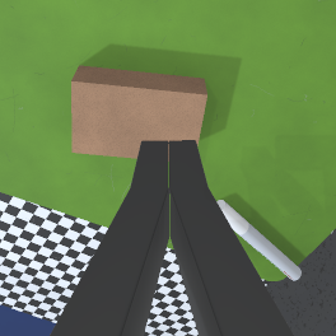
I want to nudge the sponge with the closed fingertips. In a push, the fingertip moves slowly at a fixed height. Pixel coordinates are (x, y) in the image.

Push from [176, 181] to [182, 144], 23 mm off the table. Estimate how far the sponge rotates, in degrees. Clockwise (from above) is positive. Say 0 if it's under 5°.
-18
